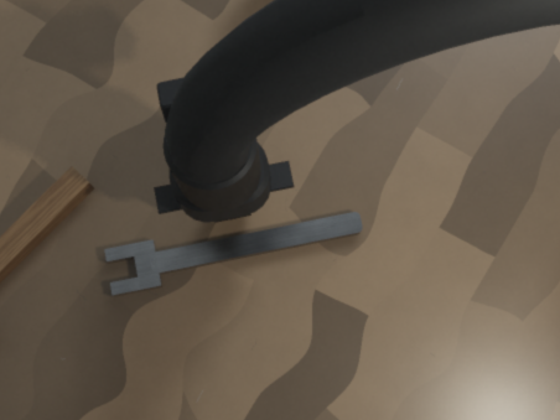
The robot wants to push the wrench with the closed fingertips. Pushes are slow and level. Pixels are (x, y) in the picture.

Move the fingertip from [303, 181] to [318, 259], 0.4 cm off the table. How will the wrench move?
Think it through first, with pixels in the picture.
In the picture, it goes mostly down.
The center of mass is at [224, 250].
The push's line passes right of the center of mass.
Pushing down, right of the center of mass, turns it clockwise.
Answer: It slides, and turns clockwise by about 20° (seen from above).
